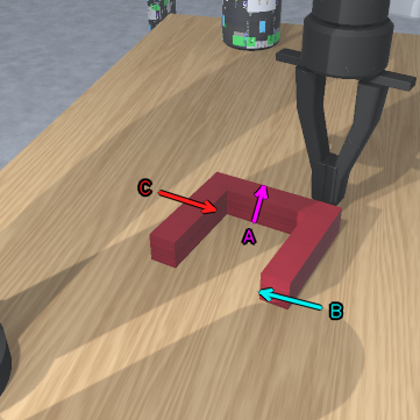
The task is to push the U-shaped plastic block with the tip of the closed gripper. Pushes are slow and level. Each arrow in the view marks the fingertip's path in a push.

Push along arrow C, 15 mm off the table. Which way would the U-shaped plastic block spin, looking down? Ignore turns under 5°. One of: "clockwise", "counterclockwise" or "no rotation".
no rotation
